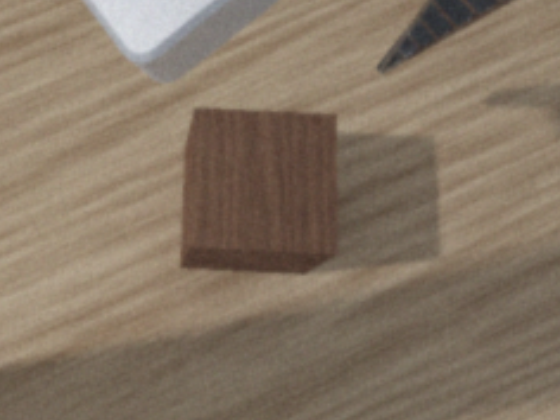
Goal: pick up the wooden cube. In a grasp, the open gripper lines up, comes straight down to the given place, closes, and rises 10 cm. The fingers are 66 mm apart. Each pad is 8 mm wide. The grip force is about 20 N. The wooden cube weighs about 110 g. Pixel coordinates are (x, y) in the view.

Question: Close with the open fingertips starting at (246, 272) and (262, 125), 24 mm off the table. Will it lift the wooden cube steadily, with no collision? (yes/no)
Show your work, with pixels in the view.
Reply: Way in: clear.
The fingers overlap it by 32 mm from their tips.
Width at the pads: 56 mm
Once gripped, the pads press on it about 5° from head-on.
Weight: about 110 g
Center of mass: (253, 196), 1 mm horizontally from the middle of where it's gripped
The pads can hold that.
Answer: yes
